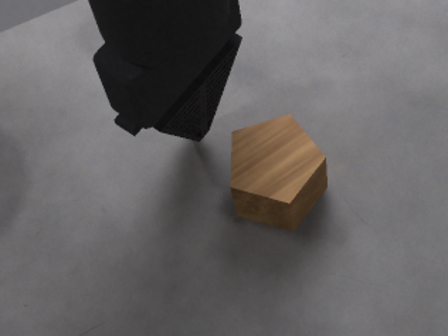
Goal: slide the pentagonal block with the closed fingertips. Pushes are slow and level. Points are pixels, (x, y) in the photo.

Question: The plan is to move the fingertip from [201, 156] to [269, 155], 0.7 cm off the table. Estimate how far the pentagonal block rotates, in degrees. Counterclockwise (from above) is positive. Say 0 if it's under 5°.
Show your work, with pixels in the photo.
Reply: In the photo, it goes mostly right.
The center of mass is at [275, 173]. Projected to the push's height, it's at [277, 183].
The push's line passes above the center of mass.
Pushing right, above the center of mass, turns it clockwise.
Answer: -37
